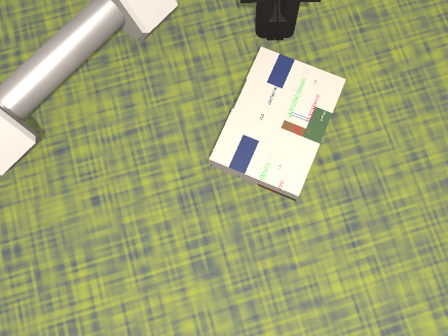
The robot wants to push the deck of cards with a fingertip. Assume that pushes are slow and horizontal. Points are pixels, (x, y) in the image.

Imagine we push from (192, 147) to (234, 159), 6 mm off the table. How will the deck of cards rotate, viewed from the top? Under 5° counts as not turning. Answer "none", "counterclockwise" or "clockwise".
counterclockwise
